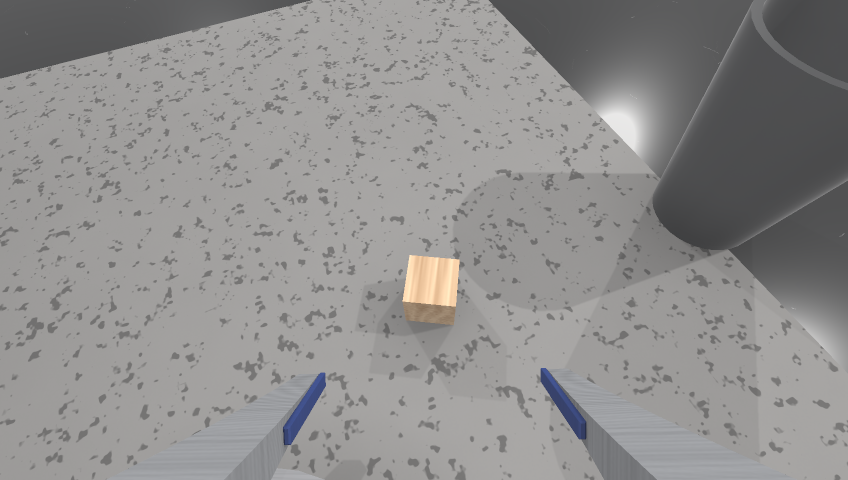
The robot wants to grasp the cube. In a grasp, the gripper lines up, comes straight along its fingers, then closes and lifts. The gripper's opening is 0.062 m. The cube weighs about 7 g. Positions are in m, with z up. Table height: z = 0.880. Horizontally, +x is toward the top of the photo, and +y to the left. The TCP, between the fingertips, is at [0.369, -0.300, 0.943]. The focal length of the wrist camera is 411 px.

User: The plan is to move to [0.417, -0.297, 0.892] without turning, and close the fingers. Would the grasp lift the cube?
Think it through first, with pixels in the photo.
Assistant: Open fingertips: [358, 295] and [494, 292]
Their height above the table: 0.012 m
Way in: clear.
The fingers overlap it by 0.014 m from their tips.
Width at the pads: 0.023 m
Once gripped, the pads press on it head-on.
Weight: about 7 g
Center of mass: [432, 290]
The pads can hold that.
Answer: Yes.
